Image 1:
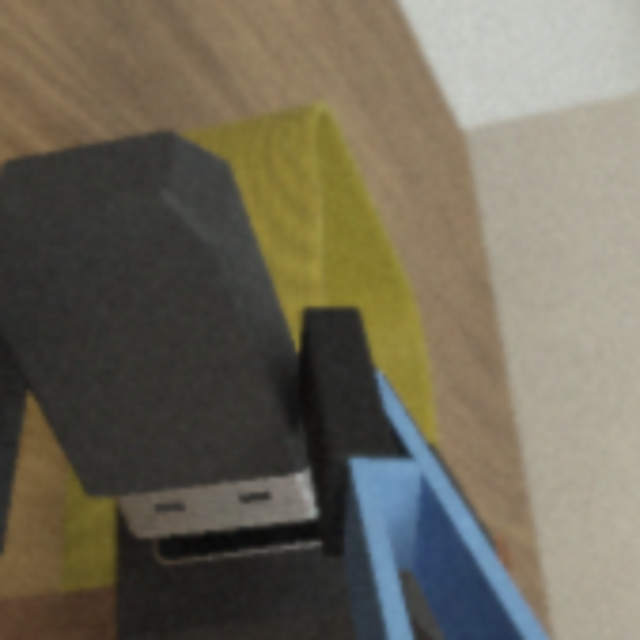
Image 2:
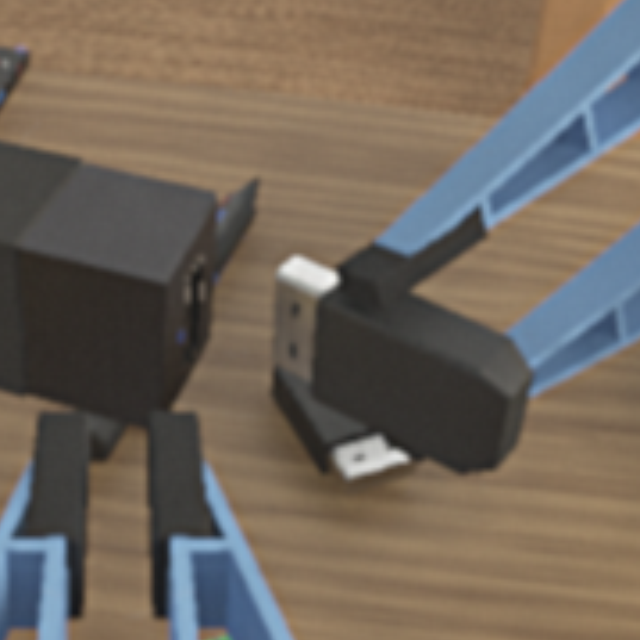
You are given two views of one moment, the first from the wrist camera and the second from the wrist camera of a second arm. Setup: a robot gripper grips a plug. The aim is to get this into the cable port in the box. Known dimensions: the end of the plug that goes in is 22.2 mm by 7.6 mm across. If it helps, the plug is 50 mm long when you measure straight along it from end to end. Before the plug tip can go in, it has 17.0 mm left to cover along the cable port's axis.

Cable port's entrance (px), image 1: [241, 518]
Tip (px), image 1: [226, 502]
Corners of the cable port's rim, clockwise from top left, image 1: [156, 499], [327, 474], [332, 539], [157, 562]
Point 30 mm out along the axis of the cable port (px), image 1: [155, 439]
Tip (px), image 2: [284, 310]
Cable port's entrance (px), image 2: [192, 314]
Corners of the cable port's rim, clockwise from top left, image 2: [202, 254], [197, 345], [183, 371], [187, 279]
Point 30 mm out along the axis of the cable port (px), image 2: [343, 352]
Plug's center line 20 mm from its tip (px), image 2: [372, 352]
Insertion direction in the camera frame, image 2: [-0.92, -0.24, 0.30]
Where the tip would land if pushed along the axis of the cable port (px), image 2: [199, 288]
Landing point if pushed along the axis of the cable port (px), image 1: [271, 543]

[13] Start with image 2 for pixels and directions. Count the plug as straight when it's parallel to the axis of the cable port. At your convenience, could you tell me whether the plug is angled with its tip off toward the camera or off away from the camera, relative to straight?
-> Away

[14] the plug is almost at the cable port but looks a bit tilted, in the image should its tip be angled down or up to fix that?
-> its tip should be angled down.

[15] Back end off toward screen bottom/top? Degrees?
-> Toward screen bottom, 11°

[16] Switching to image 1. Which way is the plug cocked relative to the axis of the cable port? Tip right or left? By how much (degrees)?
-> 2° left

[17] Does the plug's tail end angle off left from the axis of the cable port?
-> No

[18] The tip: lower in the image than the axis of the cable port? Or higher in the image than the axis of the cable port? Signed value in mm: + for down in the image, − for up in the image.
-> 3

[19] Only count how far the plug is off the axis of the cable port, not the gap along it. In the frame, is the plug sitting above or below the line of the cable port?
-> Below
